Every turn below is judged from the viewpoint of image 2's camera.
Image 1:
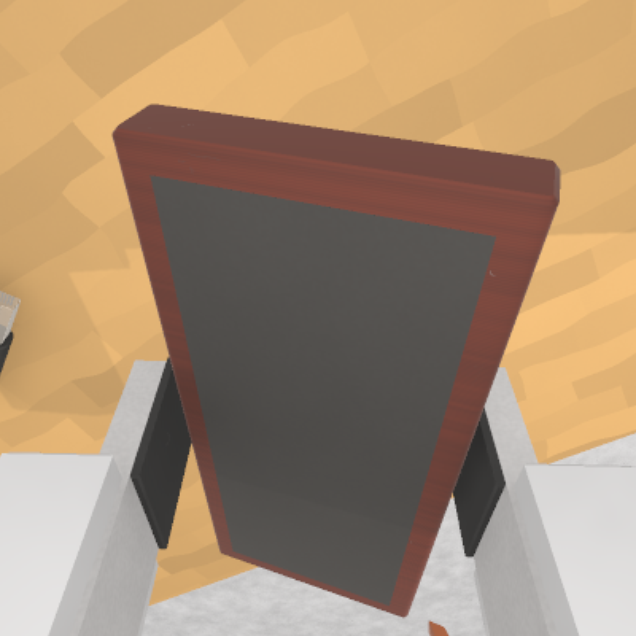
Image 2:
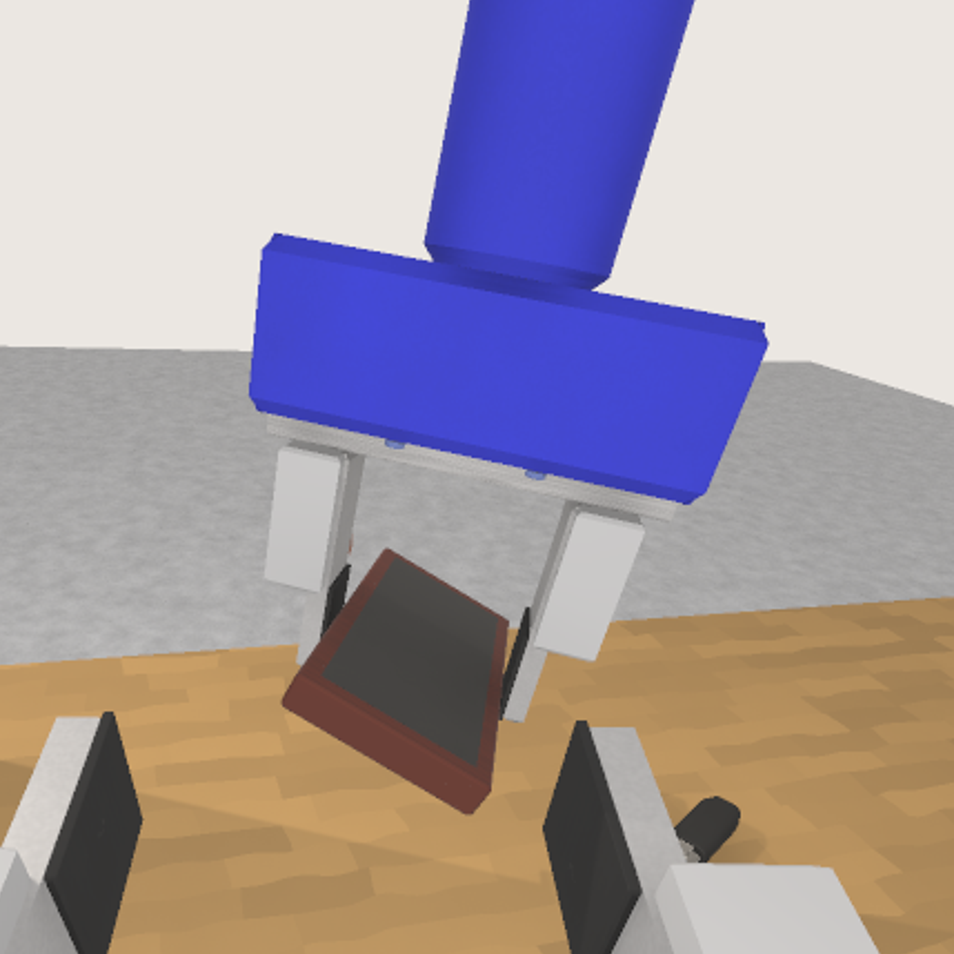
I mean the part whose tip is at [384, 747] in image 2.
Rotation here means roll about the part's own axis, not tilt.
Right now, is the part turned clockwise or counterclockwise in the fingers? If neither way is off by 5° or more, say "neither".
clockwise
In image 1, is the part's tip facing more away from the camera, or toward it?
toward
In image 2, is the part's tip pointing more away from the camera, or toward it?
toward
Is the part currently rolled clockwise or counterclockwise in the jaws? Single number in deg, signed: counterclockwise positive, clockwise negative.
-17.8
